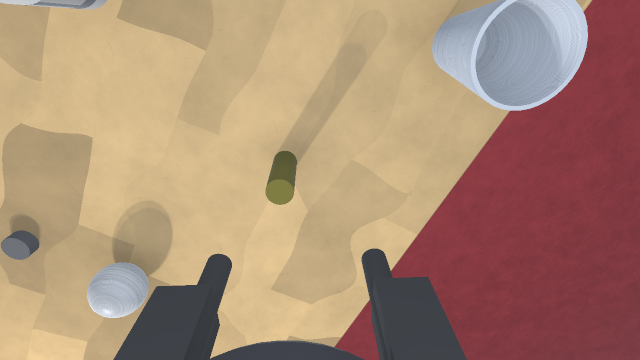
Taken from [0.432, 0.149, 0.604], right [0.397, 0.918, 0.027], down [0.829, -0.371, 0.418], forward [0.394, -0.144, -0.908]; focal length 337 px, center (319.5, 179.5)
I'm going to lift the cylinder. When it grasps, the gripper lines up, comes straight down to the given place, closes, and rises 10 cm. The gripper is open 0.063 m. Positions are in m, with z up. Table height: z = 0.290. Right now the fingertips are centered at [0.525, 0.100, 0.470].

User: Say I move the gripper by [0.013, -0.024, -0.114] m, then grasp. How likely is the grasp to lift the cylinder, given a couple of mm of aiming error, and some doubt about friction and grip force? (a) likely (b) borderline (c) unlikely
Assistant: b
